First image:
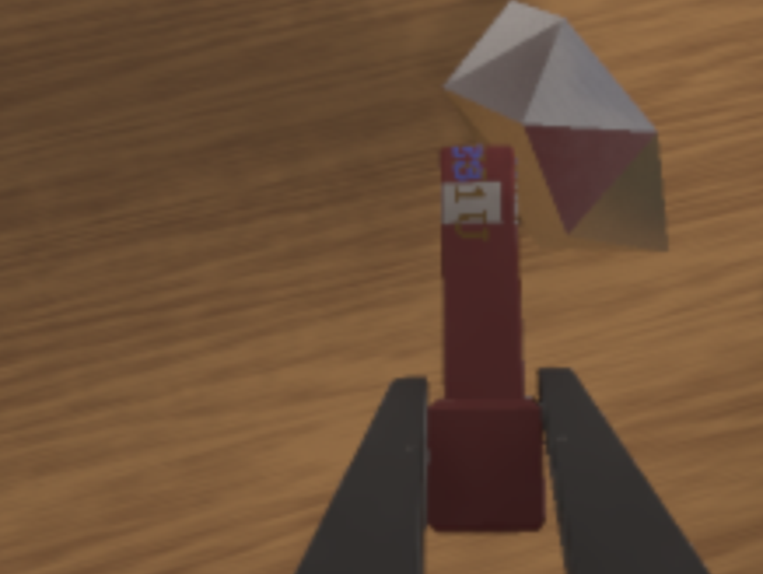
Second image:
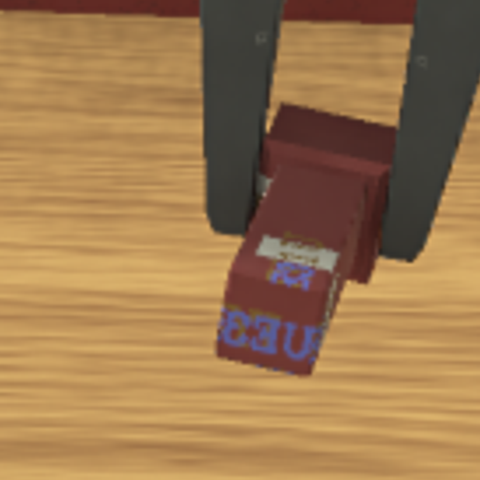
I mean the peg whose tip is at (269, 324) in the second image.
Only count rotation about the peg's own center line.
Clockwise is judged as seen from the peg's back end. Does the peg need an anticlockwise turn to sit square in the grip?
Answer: no

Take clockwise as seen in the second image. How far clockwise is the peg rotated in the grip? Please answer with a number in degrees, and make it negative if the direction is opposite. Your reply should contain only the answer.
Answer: 3
